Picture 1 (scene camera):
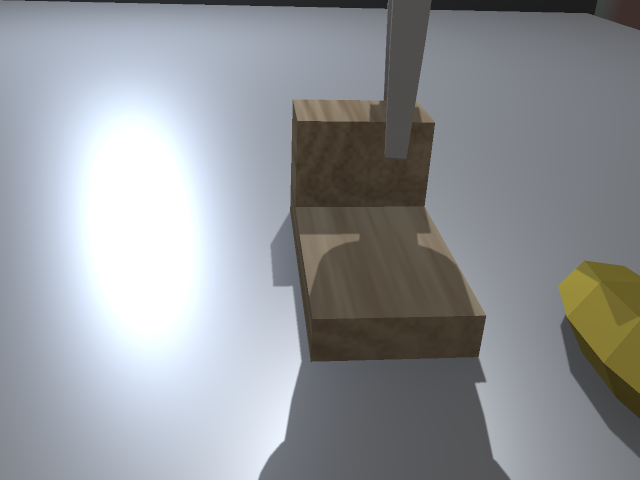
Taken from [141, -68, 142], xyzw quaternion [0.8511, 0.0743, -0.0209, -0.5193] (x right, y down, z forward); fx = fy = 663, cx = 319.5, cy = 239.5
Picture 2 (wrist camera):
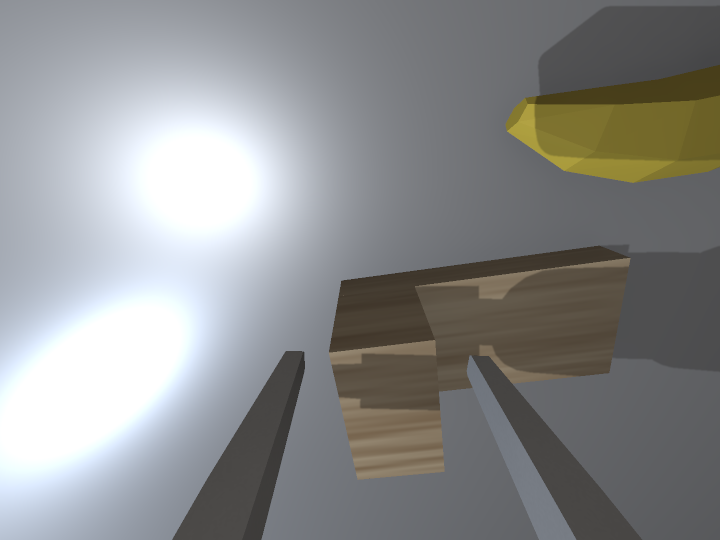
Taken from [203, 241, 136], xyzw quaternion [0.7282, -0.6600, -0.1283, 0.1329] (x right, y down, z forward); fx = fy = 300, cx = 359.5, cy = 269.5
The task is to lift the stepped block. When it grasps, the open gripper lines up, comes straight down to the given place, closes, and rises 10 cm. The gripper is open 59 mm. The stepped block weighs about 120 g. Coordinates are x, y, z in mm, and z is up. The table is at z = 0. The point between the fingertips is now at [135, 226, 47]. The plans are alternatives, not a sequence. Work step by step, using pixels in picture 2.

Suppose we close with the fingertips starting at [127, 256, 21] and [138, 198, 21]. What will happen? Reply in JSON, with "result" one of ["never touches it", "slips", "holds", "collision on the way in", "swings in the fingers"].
Open fingertips: [314, 333] and [447, 323]
Their height above the table: 21 mm
Way in: clear.
The fingers overlap it by 36 mm from their tips.
Width at the pads: 33 mm
Once gripped, the pads press on it head-on.
Weight: about 120 g
Center of mass: [444, 343], 31 mm horizontally from the middle of where it's gripped
The pads can hold that.
Answer: {"result": "holds"}

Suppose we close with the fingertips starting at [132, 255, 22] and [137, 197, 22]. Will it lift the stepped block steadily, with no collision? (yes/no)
Open fingertips: [315, 322] and [449, 326]
Their height above the table: 22 mm
Way in: clear.
The fingers overlap it by 36 mm from their tips.
Width at the pads: 35 mm
Once gripped, the pads press on it about 10° from head-on.
Weight: about 120 g
Center of mass: [444, 343], 31 mm horizontally from the middle of where it's gripped
The pads can hold that.
Answer: yes

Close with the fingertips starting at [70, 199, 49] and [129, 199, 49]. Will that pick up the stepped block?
Open fingertips: [429, 491] and [457, 384]
Their height above the table: 49 mm
Way in: clear.
The fingers overlap it by 9 mm from their tips.
They only catch its edge, so the first finger pushes it aside.
Answer: No.
